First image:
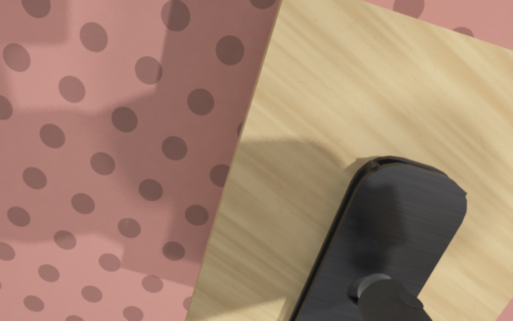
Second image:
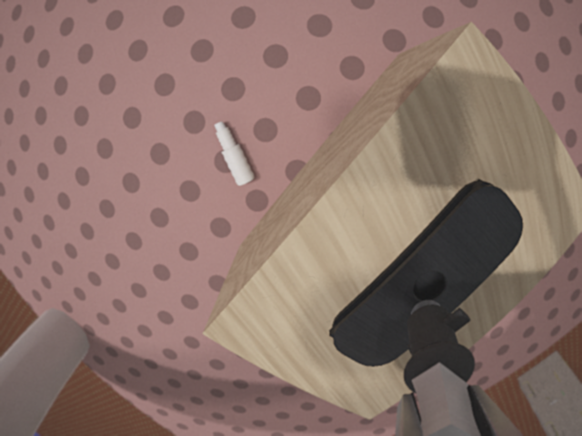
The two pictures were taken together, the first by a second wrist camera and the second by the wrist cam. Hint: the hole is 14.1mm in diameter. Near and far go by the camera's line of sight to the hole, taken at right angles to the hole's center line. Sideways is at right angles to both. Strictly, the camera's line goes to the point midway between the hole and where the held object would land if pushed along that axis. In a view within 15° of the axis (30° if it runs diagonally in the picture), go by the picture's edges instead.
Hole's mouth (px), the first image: (368, 293)
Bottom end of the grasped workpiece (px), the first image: (375, 289)
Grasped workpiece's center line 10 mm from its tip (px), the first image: (389, 310)
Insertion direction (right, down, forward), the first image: [0.05, -0.36, 0.93]
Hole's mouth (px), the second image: (430, 287)
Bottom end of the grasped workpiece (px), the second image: (426, 312)
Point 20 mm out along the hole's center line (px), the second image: (448, 317)
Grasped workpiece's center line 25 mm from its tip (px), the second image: (436, 357)
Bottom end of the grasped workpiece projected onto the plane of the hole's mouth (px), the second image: (421, 302)
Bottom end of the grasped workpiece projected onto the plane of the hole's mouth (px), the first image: (369, 275)

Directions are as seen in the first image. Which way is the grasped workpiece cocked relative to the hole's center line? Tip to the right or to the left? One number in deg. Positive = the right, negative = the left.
-9

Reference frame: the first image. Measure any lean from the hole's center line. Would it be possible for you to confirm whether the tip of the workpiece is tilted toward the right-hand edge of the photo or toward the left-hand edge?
It is tilted toward the left-hand edge.

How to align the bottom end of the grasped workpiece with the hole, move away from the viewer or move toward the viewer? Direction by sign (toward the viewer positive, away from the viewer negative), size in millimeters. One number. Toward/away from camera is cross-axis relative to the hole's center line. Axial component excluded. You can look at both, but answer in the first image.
-7.3

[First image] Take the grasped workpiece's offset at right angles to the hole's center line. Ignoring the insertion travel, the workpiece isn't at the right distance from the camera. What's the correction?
Move it farther from the camera.

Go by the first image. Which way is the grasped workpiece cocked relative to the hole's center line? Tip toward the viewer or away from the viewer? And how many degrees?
1° away

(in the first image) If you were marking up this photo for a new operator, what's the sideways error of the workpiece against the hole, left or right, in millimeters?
Right, 2.5 mm

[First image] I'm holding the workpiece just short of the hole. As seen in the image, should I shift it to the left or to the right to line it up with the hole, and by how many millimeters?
To the left, 2.5 mm

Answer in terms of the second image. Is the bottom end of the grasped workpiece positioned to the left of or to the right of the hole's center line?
Left

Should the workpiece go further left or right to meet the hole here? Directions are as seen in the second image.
right

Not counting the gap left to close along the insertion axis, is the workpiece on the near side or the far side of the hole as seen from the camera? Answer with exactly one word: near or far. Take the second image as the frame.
far

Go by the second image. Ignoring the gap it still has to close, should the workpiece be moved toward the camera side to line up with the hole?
Yes
